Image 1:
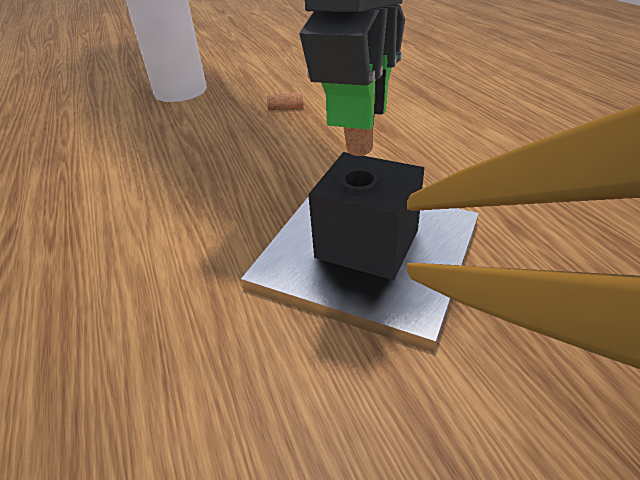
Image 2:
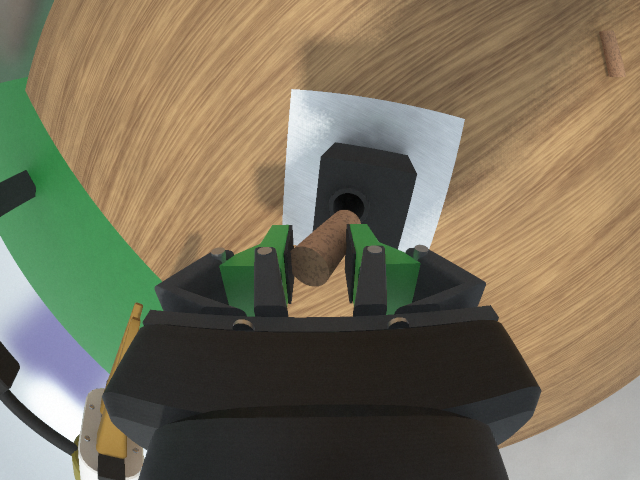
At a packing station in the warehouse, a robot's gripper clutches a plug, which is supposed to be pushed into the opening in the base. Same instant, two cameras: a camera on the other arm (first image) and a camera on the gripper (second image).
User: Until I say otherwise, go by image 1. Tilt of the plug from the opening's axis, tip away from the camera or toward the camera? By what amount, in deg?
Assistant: Away, 15 deg
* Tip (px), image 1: (359, 146)
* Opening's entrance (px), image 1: (359, 178)
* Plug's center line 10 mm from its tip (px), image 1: (358, 132)
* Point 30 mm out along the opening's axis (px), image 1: (359, 130)
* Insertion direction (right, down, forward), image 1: [0.05, 0.76, 0.65]
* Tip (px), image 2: (346, 224)
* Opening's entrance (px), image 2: (348, 208)
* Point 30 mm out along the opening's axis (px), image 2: (341, 234)
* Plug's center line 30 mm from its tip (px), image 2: (316, 257)
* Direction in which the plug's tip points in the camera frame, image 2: [0.44, -0.45, 0.77]
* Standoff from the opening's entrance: 19.8 mm
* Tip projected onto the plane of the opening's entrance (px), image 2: (350, 208)
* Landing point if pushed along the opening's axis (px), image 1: (359, 177)
